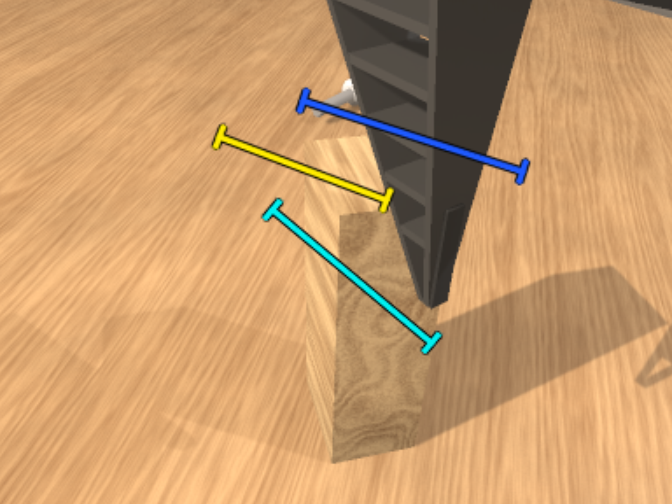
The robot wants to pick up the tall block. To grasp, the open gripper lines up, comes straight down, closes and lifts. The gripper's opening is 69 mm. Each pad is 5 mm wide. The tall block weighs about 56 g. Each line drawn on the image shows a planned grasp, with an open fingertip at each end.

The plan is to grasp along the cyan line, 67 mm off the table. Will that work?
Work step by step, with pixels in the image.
Open fingertips: (272, 209) and (431, 342)
Way in: clear.
The fingers overlap it by 25 mm from their tips.
Width at the pads: 37 mm
Once gripped, the pads press on it about 25° from head-on.
Weight: about 56 g
Center of mass: (365, 311), 11 mm horizontally from the middle of where it's gripped
The pads can hold that.
Answer: Yes
